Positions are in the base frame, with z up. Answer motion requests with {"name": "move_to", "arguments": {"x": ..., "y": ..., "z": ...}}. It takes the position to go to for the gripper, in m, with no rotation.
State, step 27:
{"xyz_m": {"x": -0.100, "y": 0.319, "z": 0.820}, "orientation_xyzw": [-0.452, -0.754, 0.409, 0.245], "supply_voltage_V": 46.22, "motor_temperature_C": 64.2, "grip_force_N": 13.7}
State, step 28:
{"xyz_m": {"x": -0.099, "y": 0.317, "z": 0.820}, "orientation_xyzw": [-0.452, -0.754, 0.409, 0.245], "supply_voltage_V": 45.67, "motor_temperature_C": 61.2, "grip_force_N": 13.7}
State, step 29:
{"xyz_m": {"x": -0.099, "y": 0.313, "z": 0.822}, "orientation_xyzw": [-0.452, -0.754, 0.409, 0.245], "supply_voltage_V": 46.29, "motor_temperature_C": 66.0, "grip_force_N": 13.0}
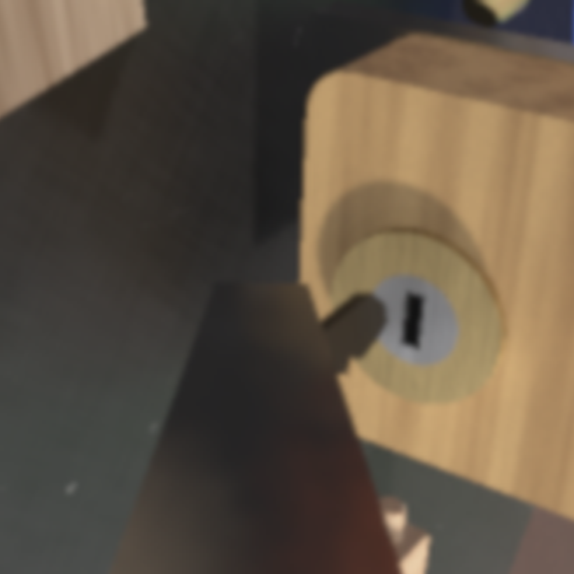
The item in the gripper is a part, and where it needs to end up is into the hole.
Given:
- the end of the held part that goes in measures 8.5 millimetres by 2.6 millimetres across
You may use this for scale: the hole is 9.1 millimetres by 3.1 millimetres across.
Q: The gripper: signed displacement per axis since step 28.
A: {"x": 0.000, "y": -0.004, "z": 0.002}
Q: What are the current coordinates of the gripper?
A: {"x": -0.099, "y": 0.313, "z": 0.822}
